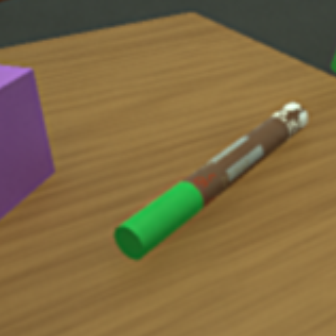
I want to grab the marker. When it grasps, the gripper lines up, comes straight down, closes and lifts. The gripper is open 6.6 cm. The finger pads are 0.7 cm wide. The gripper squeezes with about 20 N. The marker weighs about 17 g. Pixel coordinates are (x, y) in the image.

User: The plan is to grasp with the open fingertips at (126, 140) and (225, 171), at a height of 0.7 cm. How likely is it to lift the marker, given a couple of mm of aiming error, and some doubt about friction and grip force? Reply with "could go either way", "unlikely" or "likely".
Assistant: unlikely
